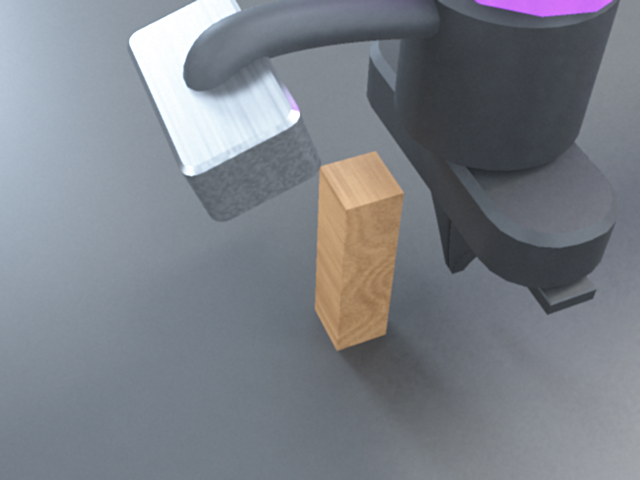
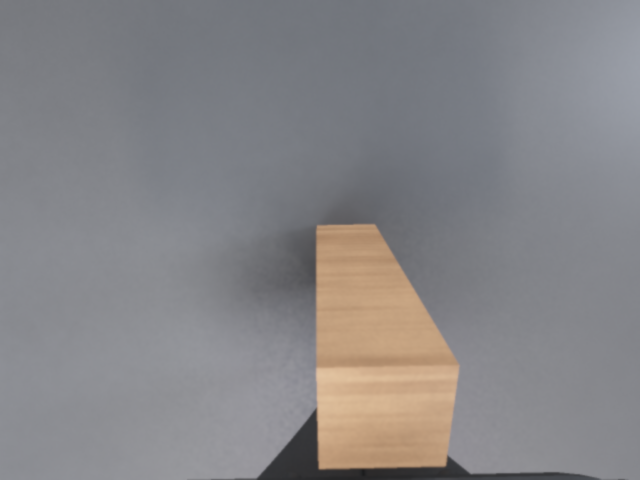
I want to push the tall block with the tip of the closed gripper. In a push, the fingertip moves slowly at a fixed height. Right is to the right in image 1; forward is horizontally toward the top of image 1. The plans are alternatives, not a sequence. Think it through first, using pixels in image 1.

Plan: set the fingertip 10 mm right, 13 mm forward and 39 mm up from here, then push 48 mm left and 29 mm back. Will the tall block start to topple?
Center of mass: (355, 256)
Path: (490, 174) to (366, 228)
The push is 52 mm up, and the edge of the base is 11 mm past the center of mass.
Tipping takes table friction over about 0.2, and most tables have more.
Answer: Yes

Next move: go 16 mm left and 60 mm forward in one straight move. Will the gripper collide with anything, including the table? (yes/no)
Path of the gripper's tip: (454, 268) to (404, 162)
Height above the table: 13 mm to 13 mm
Nothing is in the way.
Answer: no
